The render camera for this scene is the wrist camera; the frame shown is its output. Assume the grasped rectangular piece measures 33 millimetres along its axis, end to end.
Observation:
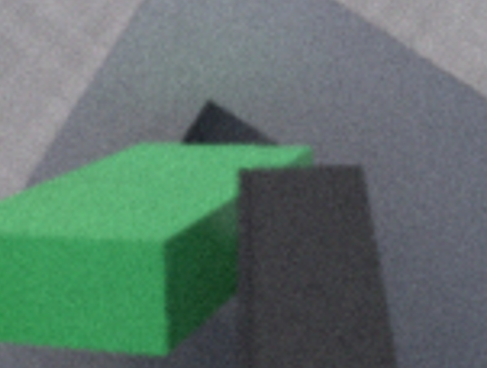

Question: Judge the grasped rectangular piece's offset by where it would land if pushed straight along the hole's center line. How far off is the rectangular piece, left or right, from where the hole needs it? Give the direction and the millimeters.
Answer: 3.1 mm left
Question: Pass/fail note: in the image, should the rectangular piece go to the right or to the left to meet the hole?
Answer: To the right
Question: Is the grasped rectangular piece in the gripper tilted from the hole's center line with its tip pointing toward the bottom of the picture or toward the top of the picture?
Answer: Up
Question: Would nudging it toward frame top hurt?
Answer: Yes
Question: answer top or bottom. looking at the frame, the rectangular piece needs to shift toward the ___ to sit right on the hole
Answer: bottom
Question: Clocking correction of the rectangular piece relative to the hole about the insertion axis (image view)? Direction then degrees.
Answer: CW 34 deg
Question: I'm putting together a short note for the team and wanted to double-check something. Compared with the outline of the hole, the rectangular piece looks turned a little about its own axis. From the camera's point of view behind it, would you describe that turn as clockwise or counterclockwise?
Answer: Counterclockwise
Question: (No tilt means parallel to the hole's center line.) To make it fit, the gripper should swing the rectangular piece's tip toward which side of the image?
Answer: Left
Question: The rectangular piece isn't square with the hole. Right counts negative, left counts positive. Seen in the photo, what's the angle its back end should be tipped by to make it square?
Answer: -19°
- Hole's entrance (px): [259, 178]
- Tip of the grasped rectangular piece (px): [225, 183]
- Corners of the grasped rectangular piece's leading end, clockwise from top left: [141, 143], [312, 147], [314, 224], [143, 217]
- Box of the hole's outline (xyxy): [165, 98, 353, 258]
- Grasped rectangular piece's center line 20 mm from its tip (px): [132, 237]
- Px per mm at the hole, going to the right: 9.8
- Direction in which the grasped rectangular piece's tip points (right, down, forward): [0.31, 0.00, 0.95]
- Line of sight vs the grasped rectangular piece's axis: 23 deg
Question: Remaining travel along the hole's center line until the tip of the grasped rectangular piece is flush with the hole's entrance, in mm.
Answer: Unclear when looking along the axis: probably 8 to 21 mm. A look from the side would help.
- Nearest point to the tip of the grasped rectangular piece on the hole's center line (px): [260, 203]
